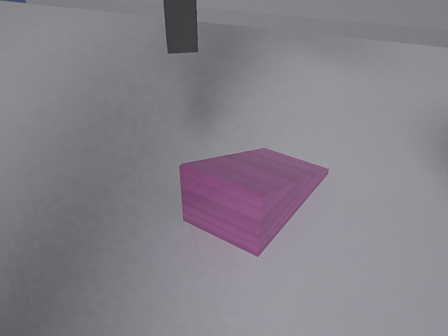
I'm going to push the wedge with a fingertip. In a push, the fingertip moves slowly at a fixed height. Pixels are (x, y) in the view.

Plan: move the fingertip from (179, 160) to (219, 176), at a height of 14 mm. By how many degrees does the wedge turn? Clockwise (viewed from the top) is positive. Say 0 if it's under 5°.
-16
